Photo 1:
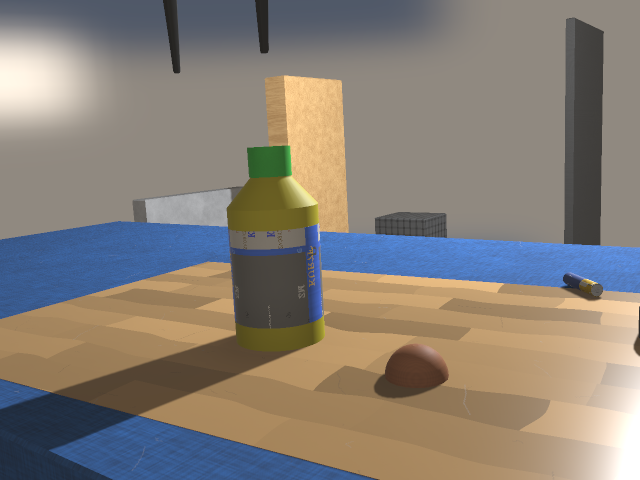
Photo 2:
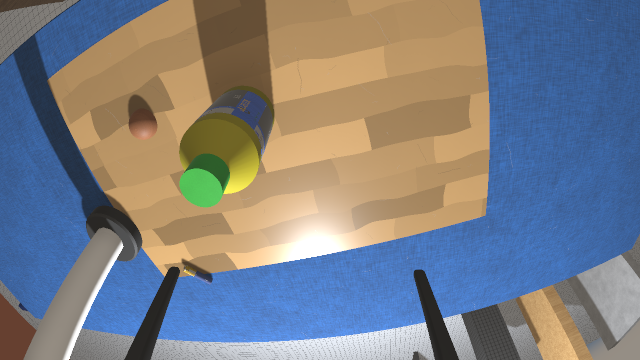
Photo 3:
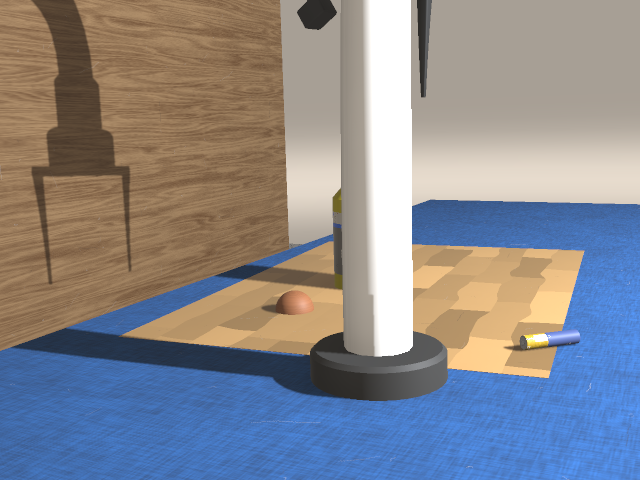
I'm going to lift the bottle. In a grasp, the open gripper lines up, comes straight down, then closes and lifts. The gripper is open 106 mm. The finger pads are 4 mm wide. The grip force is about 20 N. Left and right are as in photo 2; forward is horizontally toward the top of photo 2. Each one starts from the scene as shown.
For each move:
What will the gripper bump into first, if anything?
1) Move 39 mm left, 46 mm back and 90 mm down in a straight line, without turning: Nothing
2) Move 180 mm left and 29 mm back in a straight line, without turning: Nothing
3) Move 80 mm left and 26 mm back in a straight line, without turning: Nothing
